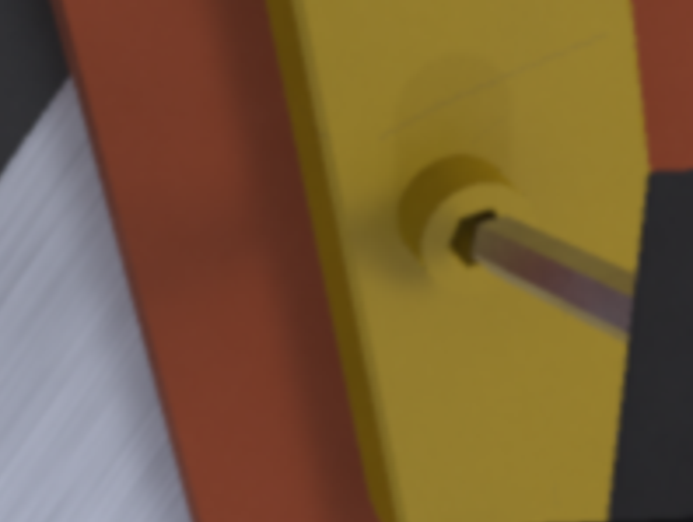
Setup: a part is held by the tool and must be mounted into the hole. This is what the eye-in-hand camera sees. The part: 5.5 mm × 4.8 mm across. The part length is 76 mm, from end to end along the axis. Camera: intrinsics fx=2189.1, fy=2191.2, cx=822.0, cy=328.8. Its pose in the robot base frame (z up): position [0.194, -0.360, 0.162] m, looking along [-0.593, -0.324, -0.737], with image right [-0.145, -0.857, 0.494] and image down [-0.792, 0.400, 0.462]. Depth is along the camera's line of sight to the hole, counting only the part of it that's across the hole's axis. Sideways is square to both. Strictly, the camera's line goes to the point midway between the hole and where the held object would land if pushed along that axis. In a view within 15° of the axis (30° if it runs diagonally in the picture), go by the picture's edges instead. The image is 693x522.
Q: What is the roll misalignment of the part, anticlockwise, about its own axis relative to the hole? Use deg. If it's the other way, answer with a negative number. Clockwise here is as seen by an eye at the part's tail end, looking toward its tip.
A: 0
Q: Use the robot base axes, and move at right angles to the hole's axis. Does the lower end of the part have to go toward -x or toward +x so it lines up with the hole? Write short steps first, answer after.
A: Move to the right ≈ -1.0 mm, along [0.36, -0.93, 0.00]
Move away from the viewer ≈ 2.9 mm, along [-0.93, -0.36, 0.00]
x: -1.0 × 0.36 + 2.9 × -0.93 = -3.1 mm
Answer: -x
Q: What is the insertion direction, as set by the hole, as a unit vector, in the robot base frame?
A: [0.00, 0.00, -1.00]
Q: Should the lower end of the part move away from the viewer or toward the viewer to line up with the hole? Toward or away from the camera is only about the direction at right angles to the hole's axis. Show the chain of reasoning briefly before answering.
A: Tip at (497, 243), hole at (479, 239)
Gap along the axis ≈ 6.6 mm
Pushed straight in, it lands at (470, 213)
Its miss has a component of 25.5 px toward the viewer
Scale that way ≈ 8.78 px/mm
Offset = 25.5 / 8.78 = 2.9 mm
Answer: Away
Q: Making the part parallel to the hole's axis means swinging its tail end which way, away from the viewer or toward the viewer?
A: Away
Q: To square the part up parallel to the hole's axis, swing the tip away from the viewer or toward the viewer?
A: Toward
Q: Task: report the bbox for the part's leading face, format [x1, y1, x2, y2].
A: [470, 215, 524, 271]
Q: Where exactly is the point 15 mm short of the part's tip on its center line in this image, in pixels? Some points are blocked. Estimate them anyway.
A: (558, 273)
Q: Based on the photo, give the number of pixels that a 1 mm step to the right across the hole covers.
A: 10.5
